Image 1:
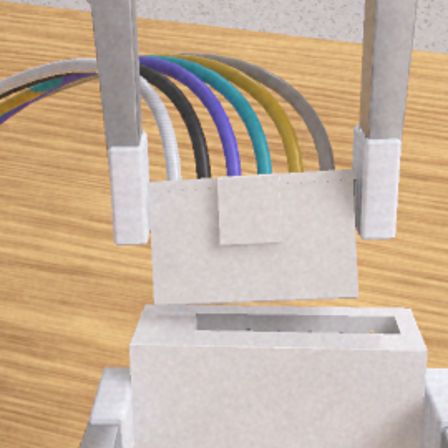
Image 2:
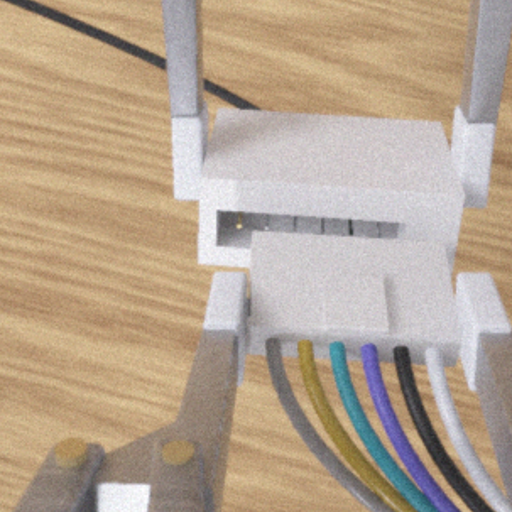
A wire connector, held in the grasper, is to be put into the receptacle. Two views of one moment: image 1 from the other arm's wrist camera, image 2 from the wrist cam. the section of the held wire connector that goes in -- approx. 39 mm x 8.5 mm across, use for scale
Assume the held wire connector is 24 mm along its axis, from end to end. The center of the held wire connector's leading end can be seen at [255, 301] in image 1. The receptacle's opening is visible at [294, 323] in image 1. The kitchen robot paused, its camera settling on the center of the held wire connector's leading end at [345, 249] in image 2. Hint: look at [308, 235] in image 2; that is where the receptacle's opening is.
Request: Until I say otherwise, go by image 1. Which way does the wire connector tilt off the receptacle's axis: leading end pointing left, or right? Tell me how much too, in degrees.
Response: Right, 3 degrees

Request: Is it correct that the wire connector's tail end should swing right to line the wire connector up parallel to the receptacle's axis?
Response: Yes

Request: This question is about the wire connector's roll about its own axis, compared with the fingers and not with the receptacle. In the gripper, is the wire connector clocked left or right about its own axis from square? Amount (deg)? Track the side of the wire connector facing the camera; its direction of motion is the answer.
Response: Left, 7 degrees

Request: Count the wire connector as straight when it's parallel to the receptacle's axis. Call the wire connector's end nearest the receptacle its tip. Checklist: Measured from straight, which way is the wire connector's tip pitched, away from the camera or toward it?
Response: The tip is pitched 18° toward the camera.

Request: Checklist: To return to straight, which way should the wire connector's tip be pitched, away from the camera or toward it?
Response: The tip should be pitched 18° away from the camera.

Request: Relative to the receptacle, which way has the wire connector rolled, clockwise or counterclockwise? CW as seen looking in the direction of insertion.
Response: Clockwise

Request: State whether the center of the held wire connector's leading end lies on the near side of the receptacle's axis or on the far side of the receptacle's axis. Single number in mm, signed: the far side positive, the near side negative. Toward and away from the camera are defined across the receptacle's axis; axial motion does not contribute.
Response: 0.2

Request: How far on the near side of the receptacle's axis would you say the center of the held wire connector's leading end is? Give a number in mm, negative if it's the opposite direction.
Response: -0.2
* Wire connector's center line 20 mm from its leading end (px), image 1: [250, 199]
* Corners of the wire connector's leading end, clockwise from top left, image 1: [154, 306], [161, 303], [356, 296], [358, 298]
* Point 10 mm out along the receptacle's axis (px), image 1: [295, 275]
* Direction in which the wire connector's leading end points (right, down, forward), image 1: [0.05, 1.00, 0.01]
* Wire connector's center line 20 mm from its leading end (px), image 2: [351, 328]
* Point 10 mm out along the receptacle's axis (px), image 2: [308, 259]
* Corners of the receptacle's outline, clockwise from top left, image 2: [216, 209], [405, 223], [400, 260], [215, 246]
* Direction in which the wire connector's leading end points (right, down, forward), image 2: [0.04, -0.69, 0.72]
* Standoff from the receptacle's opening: 4.5 mm
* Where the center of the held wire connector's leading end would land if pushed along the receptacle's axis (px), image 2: [344, 238]
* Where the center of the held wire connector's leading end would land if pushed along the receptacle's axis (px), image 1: [255, 322]

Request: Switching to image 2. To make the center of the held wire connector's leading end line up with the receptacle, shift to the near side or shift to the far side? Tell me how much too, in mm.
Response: Near side, 1.0 mm
